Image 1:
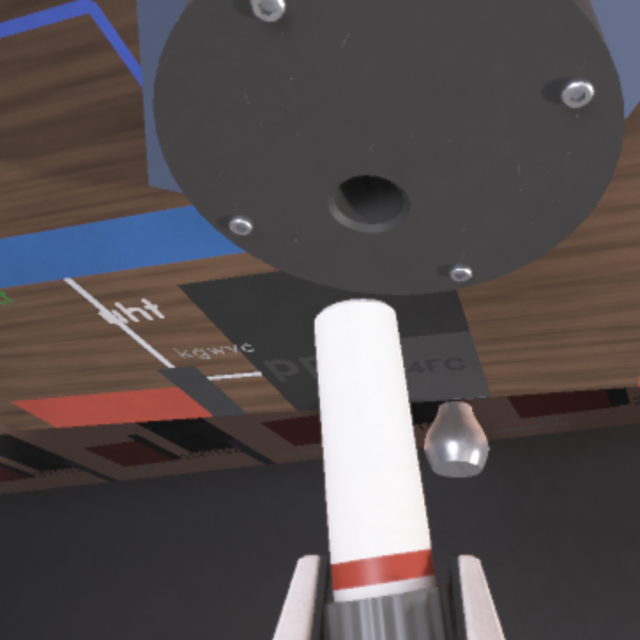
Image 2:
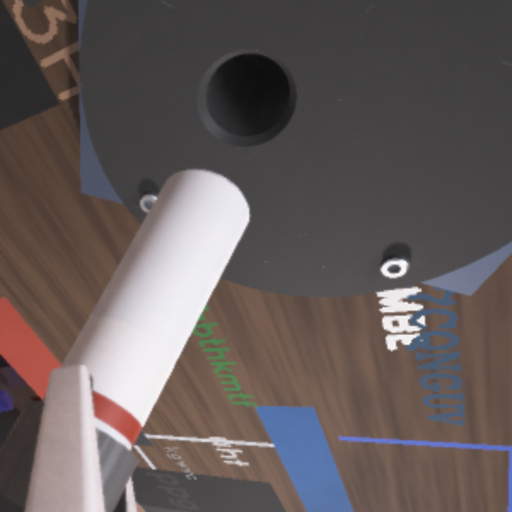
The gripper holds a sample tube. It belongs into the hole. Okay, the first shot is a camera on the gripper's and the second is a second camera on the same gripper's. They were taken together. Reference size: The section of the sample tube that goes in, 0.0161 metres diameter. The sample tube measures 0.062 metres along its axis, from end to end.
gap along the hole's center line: 31.3 mm
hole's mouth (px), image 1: x=368, y=205
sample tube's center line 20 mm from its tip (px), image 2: x=157, y=293
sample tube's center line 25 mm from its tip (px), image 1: x=369, y=446
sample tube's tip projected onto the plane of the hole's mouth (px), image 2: x=251, y=99
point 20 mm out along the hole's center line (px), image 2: x=218, y=163
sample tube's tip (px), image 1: x=354, y=314
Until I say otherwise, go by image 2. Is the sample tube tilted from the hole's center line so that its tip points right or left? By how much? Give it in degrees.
4 degrees right
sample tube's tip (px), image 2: x=207, y=200
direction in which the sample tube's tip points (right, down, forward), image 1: [-0.13, -0.85, 0.51]
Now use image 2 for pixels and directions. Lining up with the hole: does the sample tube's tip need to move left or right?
left
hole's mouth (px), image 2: x=245, y=101
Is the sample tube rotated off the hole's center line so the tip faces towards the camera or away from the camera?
towards
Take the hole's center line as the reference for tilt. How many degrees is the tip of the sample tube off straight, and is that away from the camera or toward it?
14°, toward the camera
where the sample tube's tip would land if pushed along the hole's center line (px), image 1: x=366, y=201
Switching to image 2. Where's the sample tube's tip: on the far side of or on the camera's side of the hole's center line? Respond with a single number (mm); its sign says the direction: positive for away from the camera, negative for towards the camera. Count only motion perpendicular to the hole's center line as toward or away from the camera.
-0.9
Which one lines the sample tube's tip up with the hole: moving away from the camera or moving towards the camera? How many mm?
0.9 mm away
